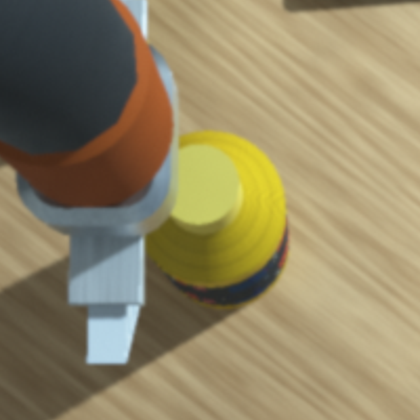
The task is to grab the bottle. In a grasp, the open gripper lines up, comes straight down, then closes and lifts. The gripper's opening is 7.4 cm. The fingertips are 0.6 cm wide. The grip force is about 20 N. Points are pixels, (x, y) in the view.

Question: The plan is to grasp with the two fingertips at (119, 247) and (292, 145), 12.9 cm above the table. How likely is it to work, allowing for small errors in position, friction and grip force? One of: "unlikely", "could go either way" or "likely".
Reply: likely
